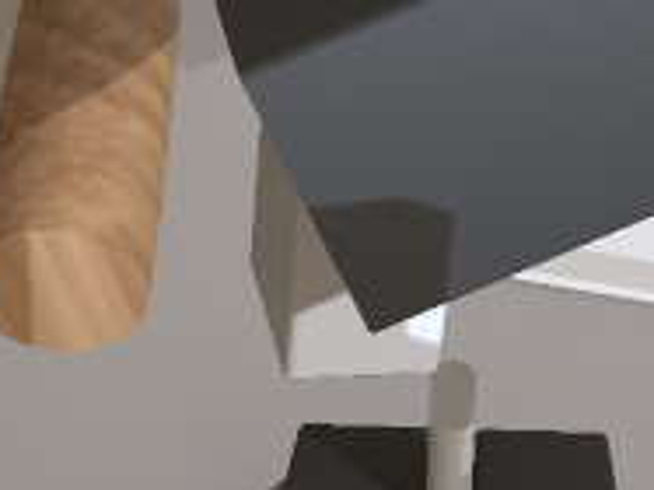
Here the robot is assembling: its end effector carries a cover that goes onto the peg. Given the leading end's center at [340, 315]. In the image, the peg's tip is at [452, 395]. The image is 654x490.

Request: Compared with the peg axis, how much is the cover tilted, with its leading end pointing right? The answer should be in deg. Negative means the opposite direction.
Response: -6

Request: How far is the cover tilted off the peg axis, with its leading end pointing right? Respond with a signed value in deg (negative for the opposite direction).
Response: -6

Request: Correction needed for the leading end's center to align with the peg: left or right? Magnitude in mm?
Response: 6.9 mm right

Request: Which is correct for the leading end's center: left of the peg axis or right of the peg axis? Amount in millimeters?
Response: 6.9 mm left

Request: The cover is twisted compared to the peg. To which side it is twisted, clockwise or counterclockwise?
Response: Counterclockwise

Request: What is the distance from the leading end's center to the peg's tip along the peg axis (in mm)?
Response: 2.9

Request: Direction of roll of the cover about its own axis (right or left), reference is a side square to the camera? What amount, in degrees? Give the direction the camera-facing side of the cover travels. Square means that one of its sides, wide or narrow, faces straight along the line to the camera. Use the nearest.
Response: 14° right

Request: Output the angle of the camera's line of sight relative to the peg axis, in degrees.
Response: 53

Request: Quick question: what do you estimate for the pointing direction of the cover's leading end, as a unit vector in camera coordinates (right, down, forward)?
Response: [-0.12, 0.86, 0.50]

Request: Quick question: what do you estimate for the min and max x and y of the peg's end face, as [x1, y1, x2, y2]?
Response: [428, 361, 475, 430]

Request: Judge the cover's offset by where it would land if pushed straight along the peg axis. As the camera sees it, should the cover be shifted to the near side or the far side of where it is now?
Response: the near side

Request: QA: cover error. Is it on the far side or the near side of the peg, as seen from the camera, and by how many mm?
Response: Far side, 4.2 mm

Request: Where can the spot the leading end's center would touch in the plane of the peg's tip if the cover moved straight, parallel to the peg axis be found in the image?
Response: [341, 354]

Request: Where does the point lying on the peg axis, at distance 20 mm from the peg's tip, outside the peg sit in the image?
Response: [458, 105]

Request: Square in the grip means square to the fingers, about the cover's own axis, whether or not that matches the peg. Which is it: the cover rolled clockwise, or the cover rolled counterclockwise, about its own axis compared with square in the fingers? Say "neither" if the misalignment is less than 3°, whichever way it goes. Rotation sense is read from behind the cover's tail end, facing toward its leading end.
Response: neither

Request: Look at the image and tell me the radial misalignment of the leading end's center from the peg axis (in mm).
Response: 8.0
